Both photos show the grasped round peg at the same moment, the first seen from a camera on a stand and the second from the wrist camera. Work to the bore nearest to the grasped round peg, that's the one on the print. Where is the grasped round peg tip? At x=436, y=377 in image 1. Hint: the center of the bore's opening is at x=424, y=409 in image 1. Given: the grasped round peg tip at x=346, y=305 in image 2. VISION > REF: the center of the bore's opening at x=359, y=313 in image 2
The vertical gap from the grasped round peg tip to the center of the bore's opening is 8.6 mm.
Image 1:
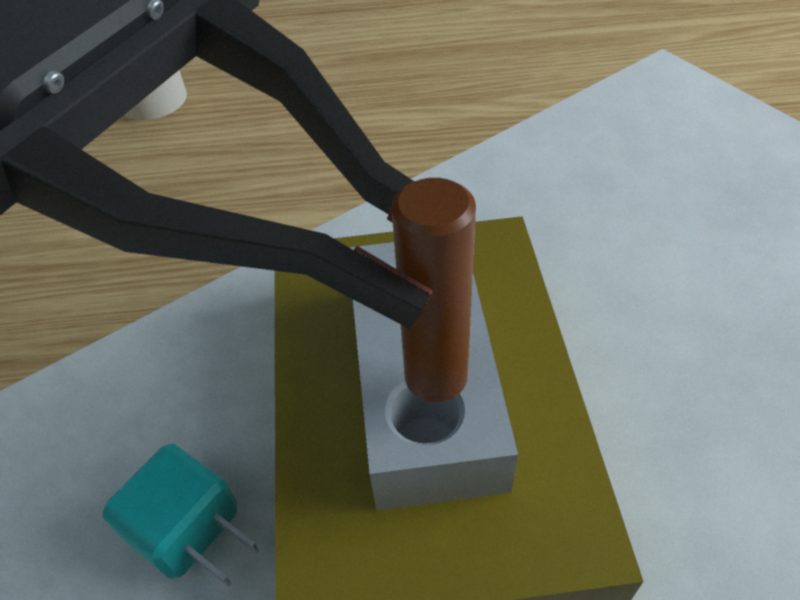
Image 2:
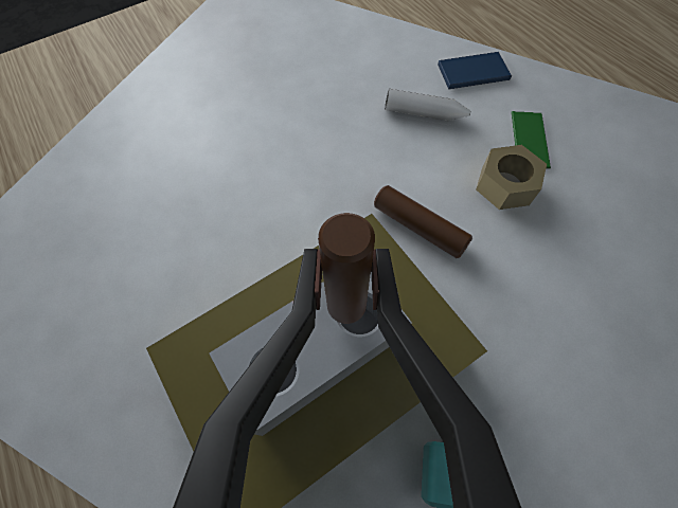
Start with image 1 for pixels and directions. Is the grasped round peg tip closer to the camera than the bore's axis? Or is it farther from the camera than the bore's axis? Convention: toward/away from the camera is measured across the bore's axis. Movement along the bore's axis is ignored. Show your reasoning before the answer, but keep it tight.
Image 1: tip at x=436, y=377, bore at x=424, y=409
Image 2: tip at x=346, y=305, bore at x=359, y=313
Let g be the gap along the axis, d the offset away from image 1's camera, and s the offset to the right in image 1
s ≈ 3.5 mm
In image 1 it looks 8.8 mm out along the axis: 0.51 g + 0.86 d - 0.01 s = 8.8
In image 2 it looks 2.7 mm out along the axis: 0.31 g - 0.52 d + 0.79 s = 2.7
Solving: g = 8.5 mm, d = 5.2 mm
So: farther
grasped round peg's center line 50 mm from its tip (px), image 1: x=434, y=259
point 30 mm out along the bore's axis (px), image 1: x=422, y=349
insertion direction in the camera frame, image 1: [0.05, 0.64, 0.77]
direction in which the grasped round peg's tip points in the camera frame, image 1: [0.05, 0.64, 0.77]
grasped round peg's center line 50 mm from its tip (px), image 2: x=346, y=259
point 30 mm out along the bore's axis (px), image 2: x=361, y=290
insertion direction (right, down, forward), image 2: [0.02, 0.44, 0.90]
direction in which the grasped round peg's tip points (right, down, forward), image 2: [0.02, 0.44, 0.90]
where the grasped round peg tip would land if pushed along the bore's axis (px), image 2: x=346, y=311
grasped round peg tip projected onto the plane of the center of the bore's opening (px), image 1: x=436, y=393
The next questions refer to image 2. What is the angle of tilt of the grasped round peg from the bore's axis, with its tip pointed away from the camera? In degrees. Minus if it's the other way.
0
